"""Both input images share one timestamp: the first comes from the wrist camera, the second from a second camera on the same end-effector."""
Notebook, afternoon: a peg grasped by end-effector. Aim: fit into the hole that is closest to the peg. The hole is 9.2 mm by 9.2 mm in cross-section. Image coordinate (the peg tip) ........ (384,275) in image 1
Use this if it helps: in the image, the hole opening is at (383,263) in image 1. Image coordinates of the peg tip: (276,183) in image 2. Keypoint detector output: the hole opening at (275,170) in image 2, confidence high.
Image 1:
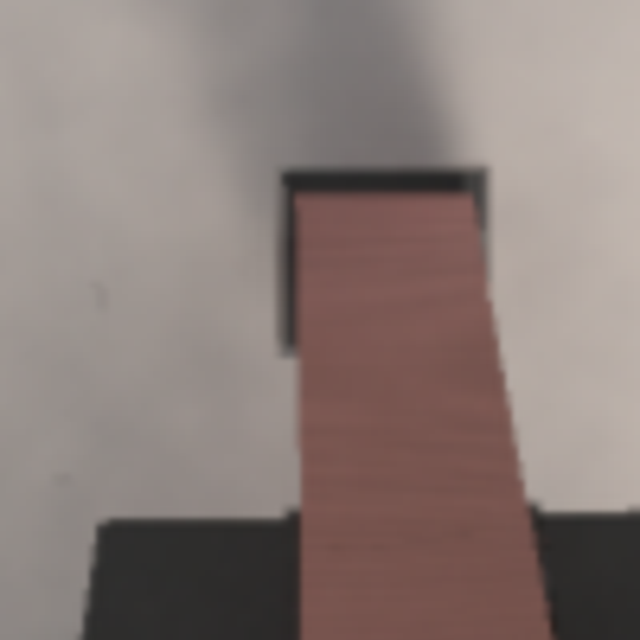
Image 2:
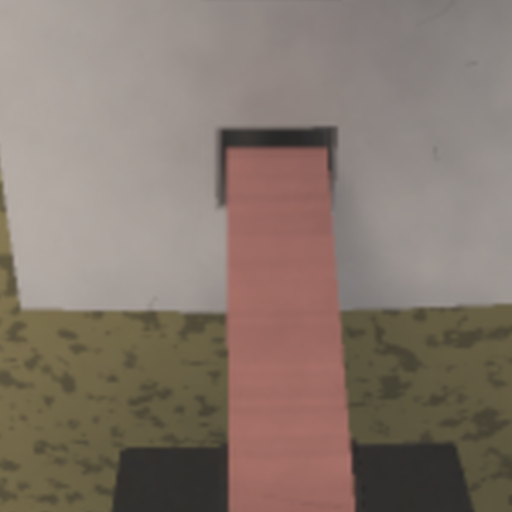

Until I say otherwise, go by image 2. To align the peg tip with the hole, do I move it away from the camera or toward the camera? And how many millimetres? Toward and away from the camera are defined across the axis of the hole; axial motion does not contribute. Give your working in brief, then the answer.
Image 2: leading end at (276,183), hole at (275,170)
Image 1: leading end at (384,275), hole at (383,263)
Let g be the gap along the axis, d the offset away from image 2's camera, and s the offset to the right in image 2
s ≈ 0.0 mm
In image 2 it looks 1.0 mm out along the axis: 0.7 g + 0.71 d = 1.0
In image 1 it looks 0.5 mm out along the axis: 0.39 g - 0.92 d - 0.03 s = 0.5
Solving: g = 1.4 mm, d = 0.0 mm
Answer: 0.0 mm

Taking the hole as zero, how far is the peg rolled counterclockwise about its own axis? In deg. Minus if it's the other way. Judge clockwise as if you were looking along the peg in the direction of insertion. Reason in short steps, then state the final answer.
Across its leading end, its midline runs from (226,183) to (325,182)
Matched to the hole, that would run from (226,183) to (325,182)
So it's rolled about 0°
Answer: 0

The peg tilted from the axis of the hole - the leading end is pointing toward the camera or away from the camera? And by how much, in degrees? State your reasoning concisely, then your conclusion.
Leading end at (276,183)
30 mm back along its center line: (288,483)
If it were straight, that would be at (289,483)
The difference has a component of 0.0 px toward the camera
At about 7.78 px/mm, that's 0.0 / 7.78 = 0.0 mm
Its tail end leans asin(0.0 / 30) = 0° that way
Answer: 0°
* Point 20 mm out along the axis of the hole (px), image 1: (399,449)
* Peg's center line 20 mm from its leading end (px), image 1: (401,465)
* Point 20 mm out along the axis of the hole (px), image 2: (283,357)
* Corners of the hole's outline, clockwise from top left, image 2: (219,131), (333,130), (329,208), (220,209)
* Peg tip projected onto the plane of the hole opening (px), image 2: (275,170)
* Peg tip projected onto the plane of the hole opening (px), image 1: (383,263)
